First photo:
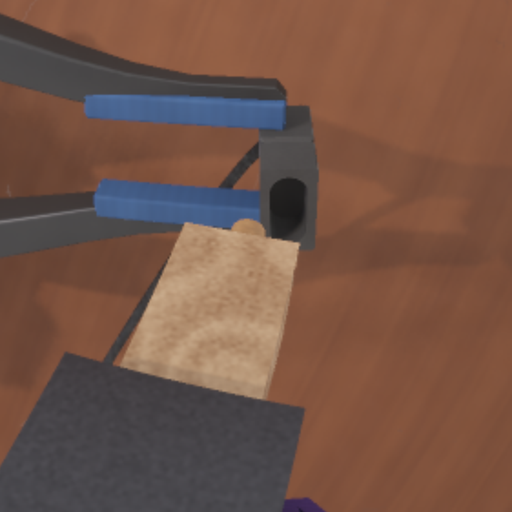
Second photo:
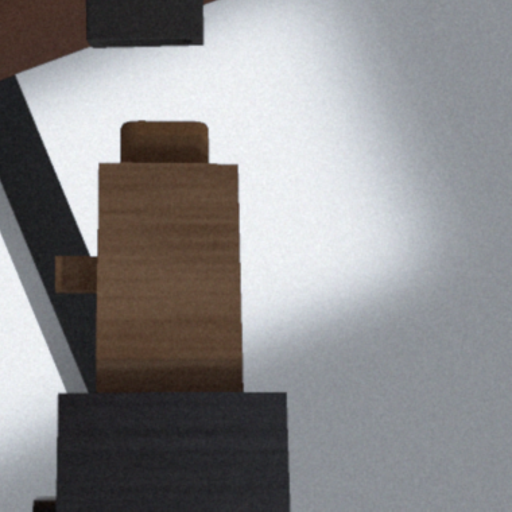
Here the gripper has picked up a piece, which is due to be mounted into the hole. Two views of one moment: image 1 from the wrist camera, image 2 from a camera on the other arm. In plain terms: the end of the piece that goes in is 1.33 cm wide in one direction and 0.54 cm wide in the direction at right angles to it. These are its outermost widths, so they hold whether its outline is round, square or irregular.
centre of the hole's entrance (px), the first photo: (288, 211)
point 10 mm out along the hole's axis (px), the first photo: (290, 248)
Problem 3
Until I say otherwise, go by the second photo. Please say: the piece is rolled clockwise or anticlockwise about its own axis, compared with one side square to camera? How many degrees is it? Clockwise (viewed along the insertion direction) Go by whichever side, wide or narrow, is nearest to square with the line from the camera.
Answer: clockwise, 4°
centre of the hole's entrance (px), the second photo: (146, 42)
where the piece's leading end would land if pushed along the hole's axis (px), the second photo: (162, 35)
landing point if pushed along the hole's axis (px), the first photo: (248, 199)
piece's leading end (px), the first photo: (246, 249)
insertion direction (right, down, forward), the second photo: [-0.02, -1.00, 0.05]
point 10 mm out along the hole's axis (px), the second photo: (147, 106)
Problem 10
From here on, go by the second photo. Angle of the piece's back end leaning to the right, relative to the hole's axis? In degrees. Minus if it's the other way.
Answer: -1
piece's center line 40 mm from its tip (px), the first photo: (174, 461)
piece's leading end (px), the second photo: (164, 124)
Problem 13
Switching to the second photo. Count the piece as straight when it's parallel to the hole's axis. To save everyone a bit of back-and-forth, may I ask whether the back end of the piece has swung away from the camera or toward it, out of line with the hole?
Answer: Toward
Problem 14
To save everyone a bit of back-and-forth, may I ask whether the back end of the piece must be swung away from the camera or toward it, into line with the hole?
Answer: Away
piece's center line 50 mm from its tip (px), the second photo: (166, 474)
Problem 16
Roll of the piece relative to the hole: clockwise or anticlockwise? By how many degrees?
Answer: clockwise, 6°
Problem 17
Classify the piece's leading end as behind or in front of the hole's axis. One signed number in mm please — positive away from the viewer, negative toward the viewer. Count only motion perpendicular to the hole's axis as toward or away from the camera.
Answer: -7.1
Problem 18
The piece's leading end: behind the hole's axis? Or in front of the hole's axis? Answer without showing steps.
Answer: in front
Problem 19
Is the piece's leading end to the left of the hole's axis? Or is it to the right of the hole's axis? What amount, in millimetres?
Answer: right, 2.5 mm
